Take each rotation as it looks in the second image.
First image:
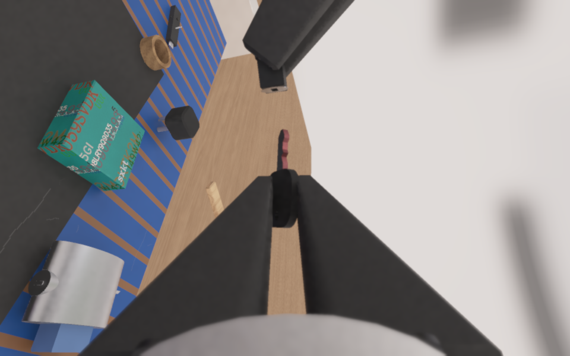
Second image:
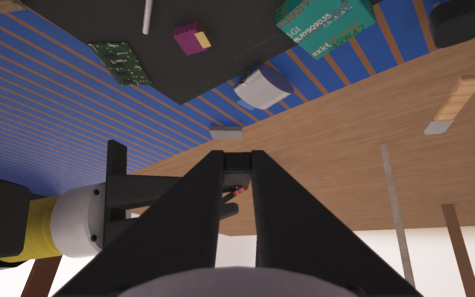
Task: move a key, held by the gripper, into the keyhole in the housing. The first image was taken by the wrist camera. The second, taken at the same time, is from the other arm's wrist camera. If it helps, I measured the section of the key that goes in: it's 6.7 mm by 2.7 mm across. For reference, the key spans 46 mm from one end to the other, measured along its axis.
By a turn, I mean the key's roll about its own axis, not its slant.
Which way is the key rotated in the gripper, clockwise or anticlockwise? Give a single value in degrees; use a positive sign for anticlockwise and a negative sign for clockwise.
28
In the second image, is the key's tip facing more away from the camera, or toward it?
toward
